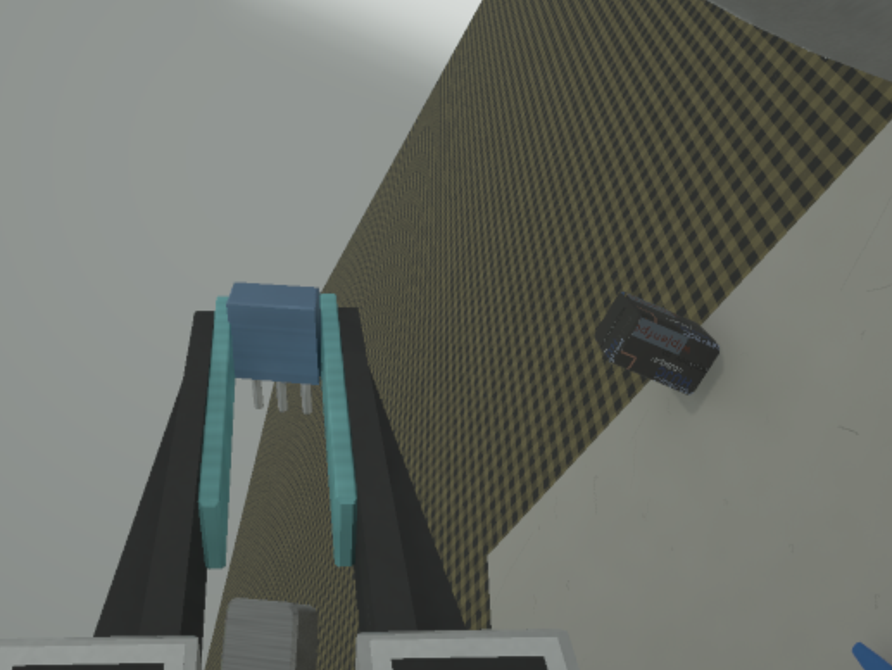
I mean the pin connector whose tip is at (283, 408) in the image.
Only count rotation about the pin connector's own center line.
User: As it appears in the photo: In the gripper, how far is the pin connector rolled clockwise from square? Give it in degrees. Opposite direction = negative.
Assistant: +11

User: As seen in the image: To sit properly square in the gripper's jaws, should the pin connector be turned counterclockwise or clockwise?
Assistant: Counterclockwise

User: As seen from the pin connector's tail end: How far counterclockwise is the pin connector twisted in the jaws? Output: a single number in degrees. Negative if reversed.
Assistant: -11

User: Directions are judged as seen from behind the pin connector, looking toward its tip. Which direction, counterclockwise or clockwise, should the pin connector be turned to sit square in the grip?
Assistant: Counterclockwise
